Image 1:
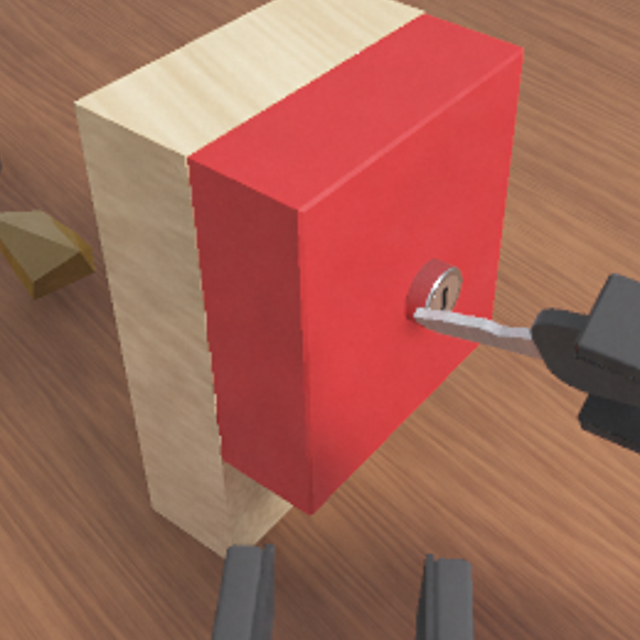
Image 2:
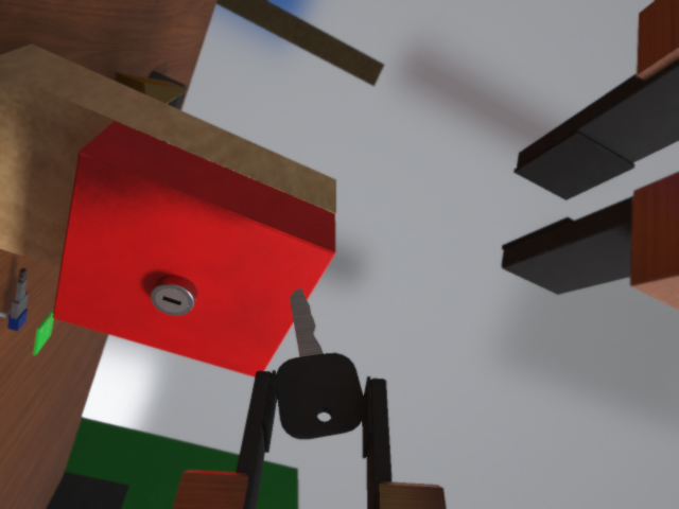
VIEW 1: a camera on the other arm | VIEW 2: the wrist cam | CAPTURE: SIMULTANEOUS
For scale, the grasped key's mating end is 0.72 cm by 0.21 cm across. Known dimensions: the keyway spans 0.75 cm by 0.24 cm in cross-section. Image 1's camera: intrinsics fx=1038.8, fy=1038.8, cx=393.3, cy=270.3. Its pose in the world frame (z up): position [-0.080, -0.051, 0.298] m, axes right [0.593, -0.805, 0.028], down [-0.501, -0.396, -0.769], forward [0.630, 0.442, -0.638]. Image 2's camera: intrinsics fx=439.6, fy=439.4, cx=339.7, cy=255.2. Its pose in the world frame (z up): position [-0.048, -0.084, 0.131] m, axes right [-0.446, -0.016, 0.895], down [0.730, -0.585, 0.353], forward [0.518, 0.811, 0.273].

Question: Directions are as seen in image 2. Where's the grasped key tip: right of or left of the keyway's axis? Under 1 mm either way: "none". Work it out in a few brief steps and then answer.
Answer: Tip at (299, 291), keyway at (172, 300)
Gap along the axis ≈ 21.3 mm
Pushed straight in, it lands at (302, 254)
Its miss has a component of 112.8 px right
Scale that way ≈ 2.59 px/mm
Offset = 112.8 / 2.59 = 43.6 mm
Answer: Right

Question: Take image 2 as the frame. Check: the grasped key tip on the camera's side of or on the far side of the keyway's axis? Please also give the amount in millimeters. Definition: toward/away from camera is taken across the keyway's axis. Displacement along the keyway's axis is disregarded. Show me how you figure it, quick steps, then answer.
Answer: Image 2: tip at (299, 291), keyway at (172, 300)
Image 1: tip at (417, 314), keyway at (444, 299)
Let g be the gap along the axis, d the offset away from image 2's camera, and s the offset to the right in image 2
s ≈ 43.5 mm
In image 2 it looks -17.3 mm out along the axis: 0.71 g + 0.69 d - 0.11 s = -17.3
In image 1 it looks 4.9 mm across the axis (down is positive): -0.79 d - 0.61 s = 4.9
Solving: g = 21.0 mm, d = -39.8 mm
Answer: Camera's side, 39.8 mm

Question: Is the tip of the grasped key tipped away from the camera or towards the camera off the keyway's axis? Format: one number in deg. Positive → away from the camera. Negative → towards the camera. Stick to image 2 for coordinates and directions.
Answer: -4

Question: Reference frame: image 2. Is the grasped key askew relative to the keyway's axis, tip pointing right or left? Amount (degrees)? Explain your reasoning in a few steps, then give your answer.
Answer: Tip at (299, 291)
50 mm back along its center line: (327, 432)
If it were straight, that would be at (286, 422)
The difference has a component of 44.8 px right
At about 3.82 px/mm, that's 44.8 / 3.82 = 11.7 mm
Its tail end leans asin(11.7 / 50) = 14° that way, so its tip points left
Answer: Left, 14°

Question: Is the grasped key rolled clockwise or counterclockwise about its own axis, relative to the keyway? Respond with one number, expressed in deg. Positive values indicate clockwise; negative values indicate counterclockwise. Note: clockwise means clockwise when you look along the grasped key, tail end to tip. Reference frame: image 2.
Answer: -23

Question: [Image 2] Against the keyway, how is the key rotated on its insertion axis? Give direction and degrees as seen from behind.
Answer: Anticlockwise 23°

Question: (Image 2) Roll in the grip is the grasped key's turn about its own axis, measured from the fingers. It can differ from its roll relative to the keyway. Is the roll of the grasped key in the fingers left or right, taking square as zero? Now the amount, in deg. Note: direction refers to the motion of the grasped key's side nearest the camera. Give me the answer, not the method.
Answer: Right, 1°
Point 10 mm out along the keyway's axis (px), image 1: (477, 315)
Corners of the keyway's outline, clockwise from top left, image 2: (163, 295), (181, 301), (180, 305), (162, 299)
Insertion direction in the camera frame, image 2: [-0.01, -0.59, 0.81]
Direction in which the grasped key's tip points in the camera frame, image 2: [-0.21, -0.68, 0.70]
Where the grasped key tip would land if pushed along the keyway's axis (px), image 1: (331, 271)
